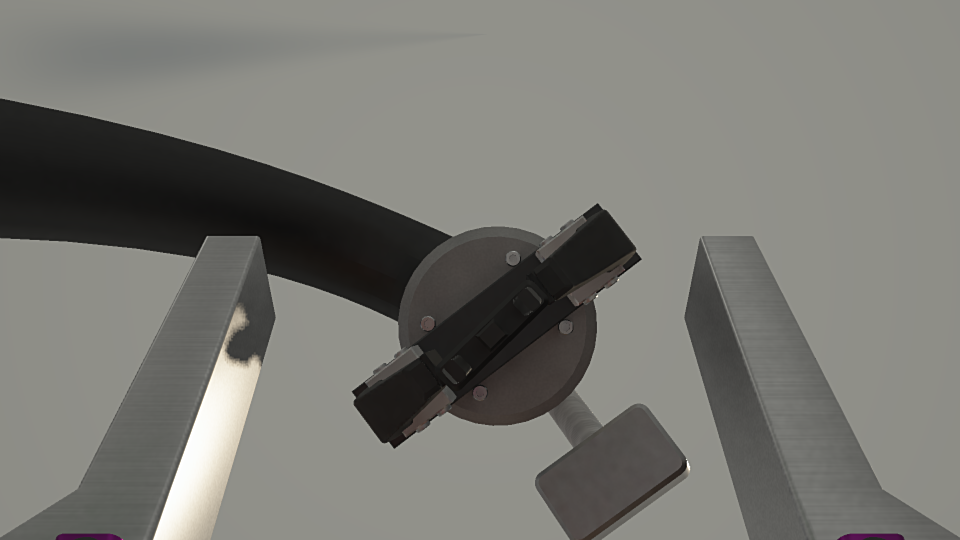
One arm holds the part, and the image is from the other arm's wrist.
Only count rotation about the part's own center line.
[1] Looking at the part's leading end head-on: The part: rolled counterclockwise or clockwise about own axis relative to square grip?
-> counterclockwise
